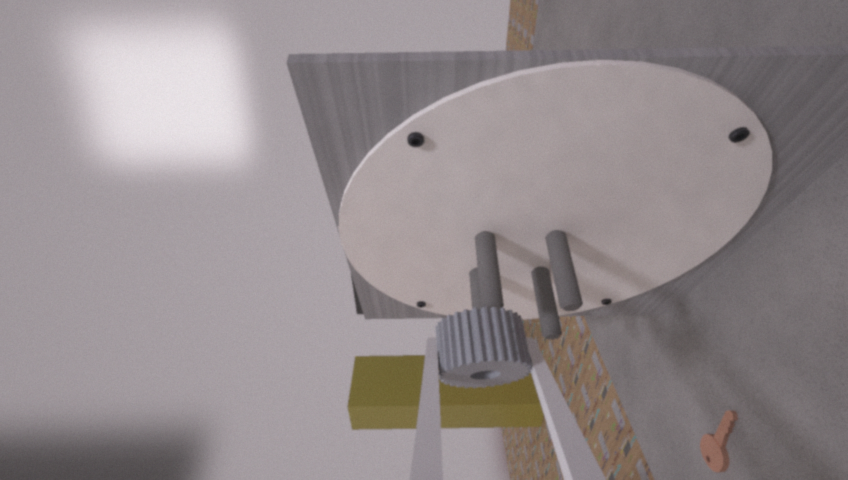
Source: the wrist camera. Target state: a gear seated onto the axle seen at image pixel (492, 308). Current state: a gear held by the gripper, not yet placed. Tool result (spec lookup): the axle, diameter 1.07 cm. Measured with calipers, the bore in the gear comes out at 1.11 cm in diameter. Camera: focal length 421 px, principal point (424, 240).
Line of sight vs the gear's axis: 68°
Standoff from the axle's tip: 20 mm
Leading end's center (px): (478, 325)
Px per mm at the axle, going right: 2.1

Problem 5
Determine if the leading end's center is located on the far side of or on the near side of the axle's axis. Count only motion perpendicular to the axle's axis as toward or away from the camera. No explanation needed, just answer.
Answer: Near side

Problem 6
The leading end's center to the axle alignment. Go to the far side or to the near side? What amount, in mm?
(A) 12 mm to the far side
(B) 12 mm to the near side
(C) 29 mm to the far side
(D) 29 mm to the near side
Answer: C
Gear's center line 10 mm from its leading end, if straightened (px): (480, 350)
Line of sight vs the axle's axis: 66°
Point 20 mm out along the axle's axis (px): (497, 350)

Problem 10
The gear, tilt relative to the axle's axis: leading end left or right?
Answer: Left

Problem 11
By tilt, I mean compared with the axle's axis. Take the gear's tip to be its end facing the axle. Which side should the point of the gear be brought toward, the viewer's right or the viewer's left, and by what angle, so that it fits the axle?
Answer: The viewer's right, 2°
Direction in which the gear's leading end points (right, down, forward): [-0.05, -0.83, 0.56]
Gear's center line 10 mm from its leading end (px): (481, 350)
